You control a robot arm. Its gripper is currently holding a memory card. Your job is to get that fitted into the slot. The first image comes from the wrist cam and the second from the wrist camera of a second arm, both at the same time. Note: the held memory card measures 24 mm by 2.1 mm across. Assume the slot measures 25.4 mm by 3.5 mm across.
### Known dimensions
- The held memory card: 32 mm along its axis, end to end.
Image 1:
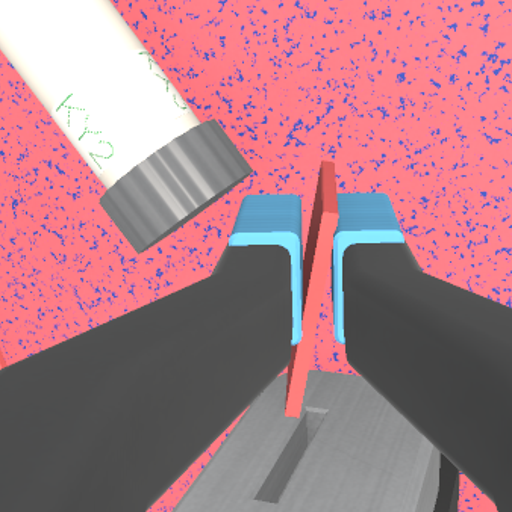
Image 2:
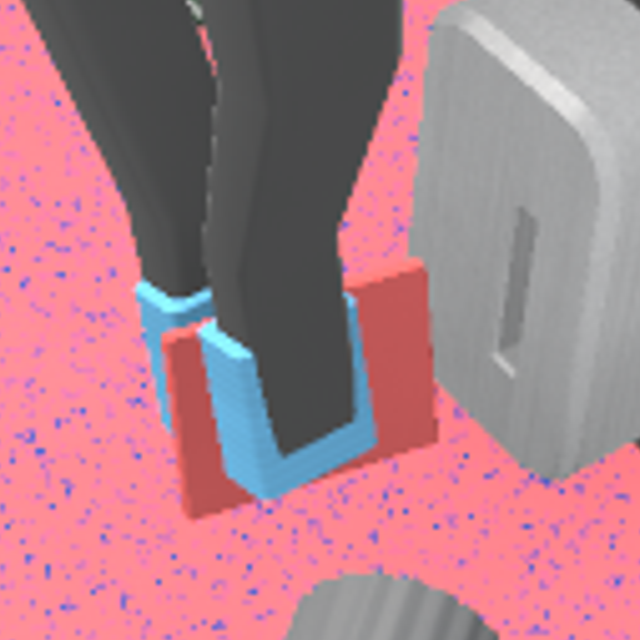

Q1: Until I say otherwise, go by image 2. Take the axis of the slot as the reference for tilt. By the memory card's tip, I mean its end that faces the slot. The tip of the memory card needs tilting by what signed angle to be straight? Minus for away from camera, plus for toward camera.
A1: -6.4°
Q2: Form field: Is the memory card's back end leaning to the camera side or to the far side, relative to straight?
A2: The back end leans 6.4° to the far side.
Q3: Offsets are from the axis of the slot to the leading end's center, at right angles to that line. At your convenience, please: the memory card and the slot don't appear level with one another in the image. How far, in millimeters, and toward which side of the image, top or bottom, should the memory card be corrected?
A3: Toward the top, 2 mm
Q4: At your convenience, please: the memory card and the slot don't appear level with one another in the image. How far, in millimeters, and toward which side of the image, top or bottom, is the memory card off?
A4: Toward the bottom, 2 mm
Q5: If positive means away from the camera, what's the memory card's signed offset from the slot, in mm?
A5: +2 mm
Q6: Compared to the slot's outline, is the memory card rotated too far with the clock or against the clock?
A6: against
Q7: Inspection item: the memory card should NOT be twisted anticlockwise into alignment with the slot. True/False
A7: True
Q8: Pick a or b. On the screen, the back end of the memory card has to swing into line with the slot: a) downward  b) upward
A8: a
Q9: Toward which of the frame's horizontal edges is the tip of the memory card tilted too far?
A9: Toward the bottom edge
